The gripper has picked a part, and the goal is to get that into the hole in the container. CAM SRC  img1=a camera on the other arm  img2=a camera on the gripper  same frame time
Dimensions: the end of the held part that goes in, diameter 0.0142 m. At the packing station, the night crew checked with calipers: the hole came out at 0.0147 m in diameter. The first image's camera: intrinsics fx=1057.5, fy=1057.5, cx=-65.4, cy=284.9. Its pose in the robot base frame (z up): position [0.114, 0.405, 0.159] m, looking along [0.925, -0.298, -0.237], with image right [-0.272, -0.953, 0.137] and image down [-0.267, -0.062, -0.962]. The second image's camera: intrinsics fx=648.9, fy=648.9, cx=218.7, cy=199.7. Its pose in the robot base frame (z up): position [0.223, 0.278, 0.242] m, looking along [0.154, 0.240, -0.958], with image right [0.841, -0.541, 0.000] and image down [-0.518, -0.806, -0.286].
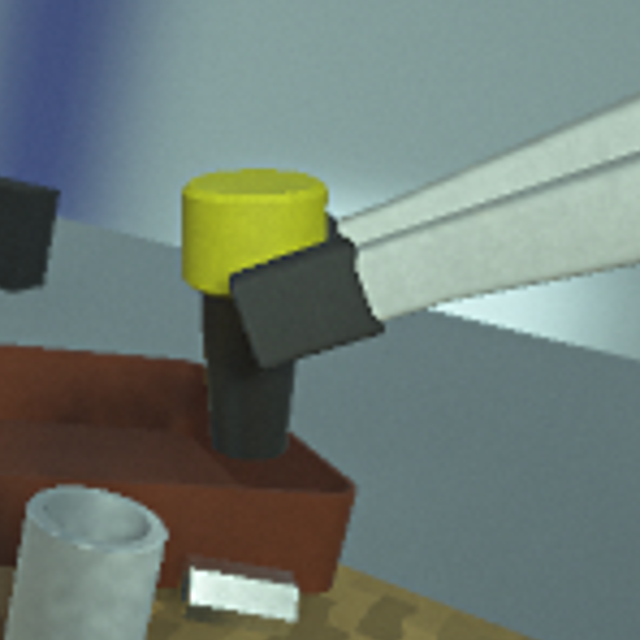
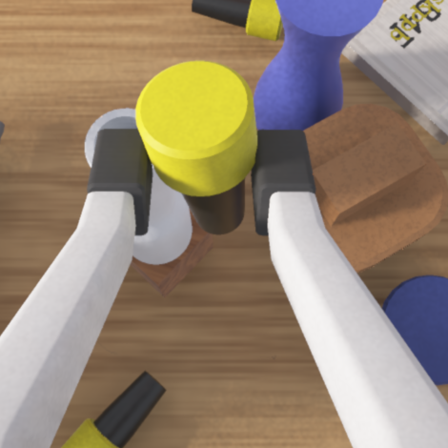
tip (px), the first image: [248, 444]
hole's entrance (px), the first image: [96, 516]
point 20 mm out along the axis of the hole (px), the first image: [122, 379]
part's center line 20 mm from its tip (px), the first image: [250, 319]
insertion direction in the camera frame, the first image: [-0.14, 0.96, 0.24]
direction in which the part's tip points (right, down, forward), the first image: [0.07, 0.96, 0.29]
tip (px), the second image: [219, 212]
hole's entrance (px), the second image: [124, 144]
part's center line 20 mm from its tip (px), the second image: [208, 166]
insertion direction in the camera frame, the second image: [0.00, 0.29, 0.96]
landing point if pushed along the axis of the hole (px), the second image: [219, 220]
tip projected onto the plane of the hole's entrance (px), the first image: [238, 488]
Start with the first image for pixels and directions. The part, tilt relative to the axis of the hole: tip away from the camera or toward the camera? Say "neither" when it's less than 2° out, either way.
away
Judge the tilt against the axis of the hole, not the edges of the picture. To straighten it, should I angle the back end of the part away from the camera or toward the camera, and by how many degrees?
Away from the camera, 6 degrees
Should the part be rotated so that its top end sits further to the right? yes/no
yes
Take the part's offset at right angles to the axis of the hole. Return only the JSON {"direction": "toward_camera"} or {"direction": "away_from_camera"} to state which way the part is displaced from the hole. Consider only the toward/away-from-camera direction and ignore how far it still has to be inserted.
{"direction": "away_from_camera"}
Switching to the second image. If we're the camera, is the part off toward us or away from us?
toward us
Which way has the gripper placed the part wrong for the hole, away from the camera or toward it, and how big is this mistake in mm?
Toward the camera, 23.6 mm.
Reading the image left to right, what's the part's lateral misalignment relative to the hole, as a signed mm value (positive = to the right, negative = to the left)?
+17.9 mm
